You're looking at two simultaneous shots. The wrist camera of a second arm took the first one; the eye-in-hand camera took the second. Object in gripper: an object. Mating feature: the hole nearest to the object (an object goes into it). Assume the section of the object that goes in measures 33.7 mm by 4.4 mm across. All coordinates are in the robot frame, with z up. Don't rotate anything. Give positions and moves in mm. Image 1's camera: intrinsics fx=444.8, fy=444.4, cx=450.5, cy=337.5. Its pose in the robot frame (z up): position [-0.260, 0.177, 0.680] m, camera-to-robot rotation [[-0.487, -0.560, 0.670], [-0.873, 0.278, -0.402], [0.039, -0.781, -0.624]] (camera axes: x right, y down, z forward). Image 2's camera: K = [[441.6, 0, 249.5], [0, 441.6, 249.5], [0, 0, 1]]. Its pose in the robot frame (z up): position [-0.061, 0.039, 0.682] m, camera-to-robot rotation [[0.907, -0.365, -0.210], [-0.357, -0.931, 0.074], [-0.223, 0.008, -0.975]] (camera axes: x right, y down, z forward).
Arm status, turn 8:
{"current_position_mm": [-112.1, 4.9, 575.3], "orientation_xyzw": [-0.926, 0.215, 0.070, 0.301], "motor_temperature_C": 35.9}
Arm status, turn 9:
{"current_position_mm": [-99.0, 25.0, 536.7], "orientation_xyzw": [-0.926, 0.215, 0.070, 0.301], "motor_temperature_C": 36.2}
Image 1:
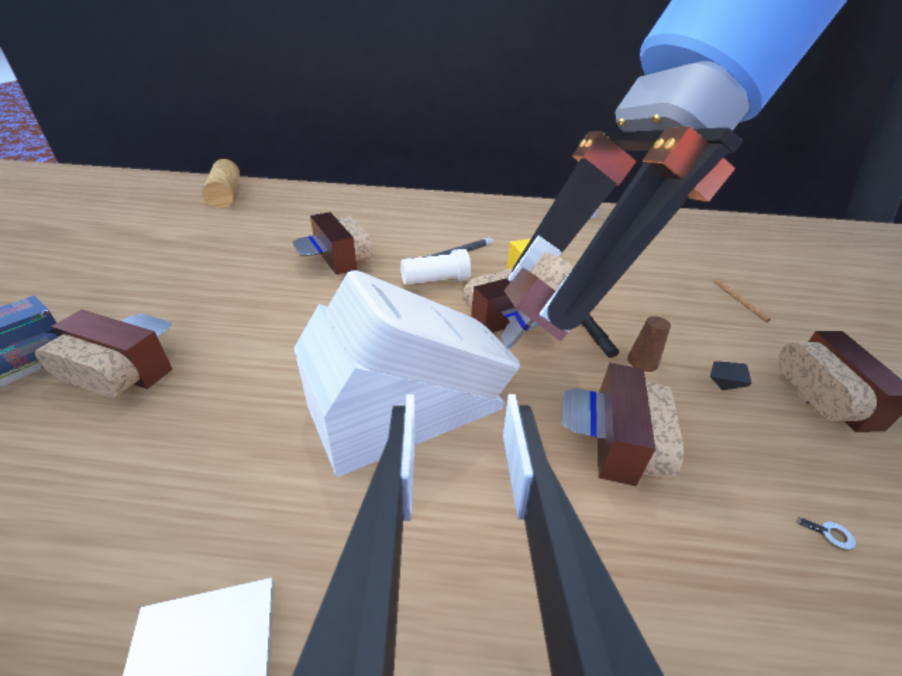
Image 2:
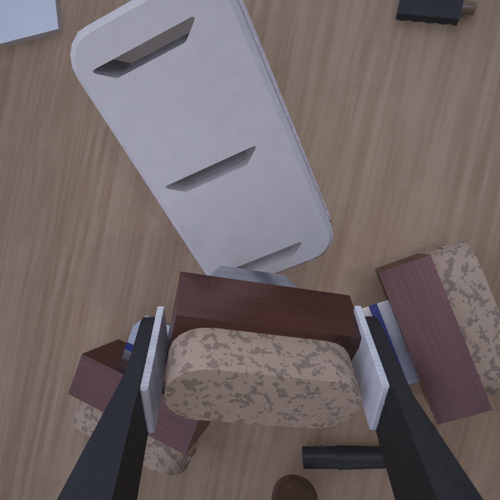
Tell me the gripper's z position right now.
536.7
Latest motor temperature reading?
36.2 C
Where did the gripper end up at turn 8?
[-112.1, 4.9, 575.3]
